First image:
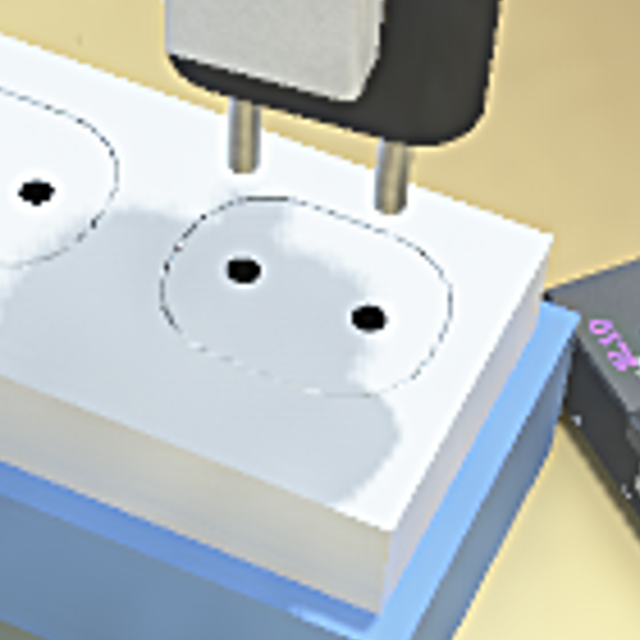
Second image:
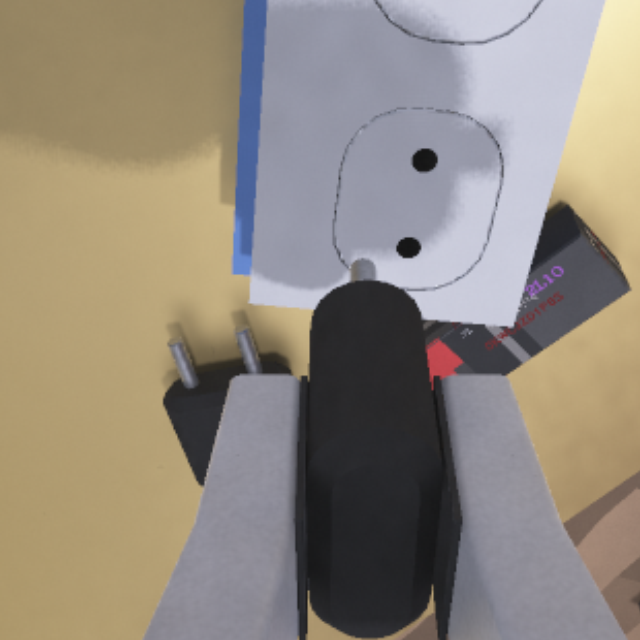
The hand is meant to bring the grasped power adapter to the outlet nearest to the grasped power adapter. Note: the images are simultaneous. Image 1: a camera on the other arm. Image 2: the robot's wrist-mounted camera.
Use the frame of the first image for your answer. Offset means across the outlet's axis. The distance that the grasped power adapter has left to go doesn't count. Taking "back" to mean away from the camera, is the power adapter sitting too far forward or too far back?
too far forward
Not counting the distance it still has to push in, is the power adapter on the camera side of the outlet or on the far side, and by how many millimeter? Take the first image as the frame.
On the camera side, 12.0 mm.
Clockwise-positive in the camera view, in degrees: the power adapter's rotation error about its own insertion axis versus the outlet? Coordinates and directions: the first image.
-6°
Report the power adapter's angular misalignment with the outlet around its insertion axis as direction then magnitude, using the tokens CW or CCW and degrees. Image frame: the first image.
CCW 6
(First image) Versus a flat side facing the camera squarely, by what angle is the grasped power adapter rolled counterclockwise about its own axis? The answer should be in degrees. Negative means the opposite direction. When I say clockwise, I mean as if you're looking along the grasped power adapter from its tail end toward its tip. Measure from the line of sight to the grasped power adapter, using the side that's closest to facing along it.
-15
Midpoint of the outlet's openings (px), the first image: x=306, y=294
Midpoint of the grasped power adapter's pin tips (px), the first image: x=315, y=185
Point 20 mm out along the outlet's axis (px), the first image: x=314, y=192
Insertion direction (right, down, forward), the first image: [-0.03, 0.58, 0.81]
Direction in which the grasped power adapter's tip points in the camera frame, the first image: [-0.03, 0.58, 0.81]
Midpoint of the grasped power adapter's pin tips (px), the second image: x=361, y=316
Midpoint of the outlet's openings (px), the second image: x=416, y=205
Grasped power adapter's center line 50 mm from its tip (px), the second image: x=371, y=539
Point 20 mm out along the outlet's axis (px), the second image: x=424, y=258
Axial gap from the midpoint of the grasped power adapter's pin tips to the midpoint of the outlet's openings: 33.9 mm
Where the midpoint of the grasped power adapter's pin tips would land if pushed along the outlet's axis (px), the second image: x=357, y=219
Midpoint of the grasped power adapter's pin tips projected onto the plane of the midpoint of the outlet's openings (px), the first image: x=300, y=361
